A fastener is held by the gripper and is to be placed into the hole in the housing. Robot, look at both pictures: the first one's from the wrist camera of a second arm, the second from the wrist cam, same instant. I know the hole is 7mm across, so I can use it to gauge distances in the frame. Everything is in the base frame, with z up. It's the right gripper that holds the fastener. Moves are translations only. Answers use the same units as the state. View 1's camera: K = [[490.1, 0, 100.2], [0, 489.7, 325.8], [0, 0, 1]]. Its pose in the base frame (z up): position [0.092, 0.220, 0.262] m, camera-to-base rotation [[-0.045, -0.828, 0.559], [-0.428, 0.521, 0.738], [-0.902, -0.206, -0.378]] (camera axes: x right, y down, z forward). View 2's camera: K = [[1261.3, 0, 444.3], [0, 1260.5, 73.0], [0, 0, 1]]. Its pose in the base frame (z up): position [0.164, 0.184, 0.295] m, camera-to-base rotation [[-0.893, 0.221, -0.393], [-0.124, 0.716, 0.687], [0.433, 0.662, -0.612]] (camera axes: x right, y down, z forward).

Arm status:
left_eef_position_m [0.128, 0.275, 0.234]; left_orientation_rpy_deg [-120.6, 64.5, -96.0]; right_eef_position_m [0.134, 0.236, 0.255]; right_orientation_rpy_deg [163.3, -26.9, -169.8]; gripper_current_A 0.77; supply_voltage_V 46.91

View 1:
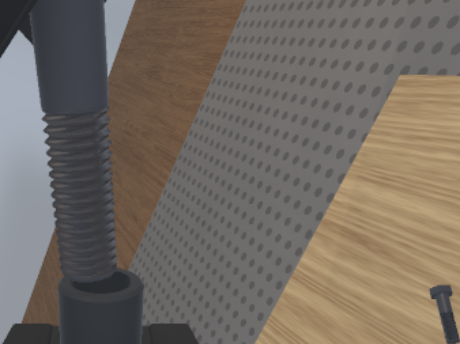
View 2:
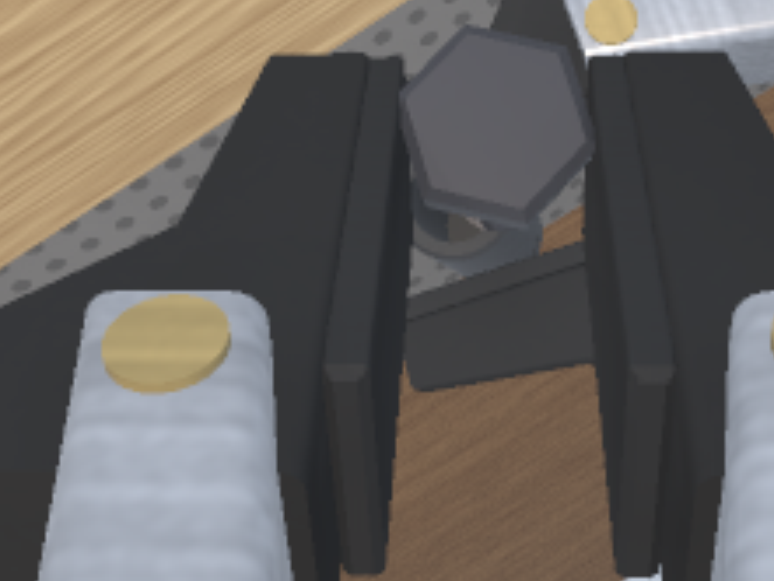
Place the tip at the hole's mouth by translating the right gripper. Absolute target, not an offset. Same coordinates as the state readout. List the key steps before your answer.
Now at [0.134, 0.236, 0.255]
Move by [0.002, 0.003, -0.003]
x: 0.134 + 0.002 = 0.136
y: 0.236 + 0.003 = 0.239
z: 0.255 - 0.003 = 0.252
Answer: [0.136, 0.239, 0.252]

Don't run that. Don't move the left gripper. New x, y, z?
[0.128, 0.275, 0.234]
